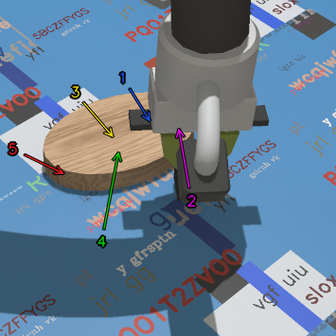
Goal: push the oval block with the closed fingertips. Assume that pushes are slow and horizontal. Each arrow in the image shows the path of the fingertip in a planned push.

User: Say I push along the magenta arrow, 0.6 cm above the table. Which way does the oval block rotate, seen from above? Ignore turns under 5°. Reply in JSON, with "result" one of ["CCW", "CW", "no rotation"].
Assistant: {"result": "CCW"}
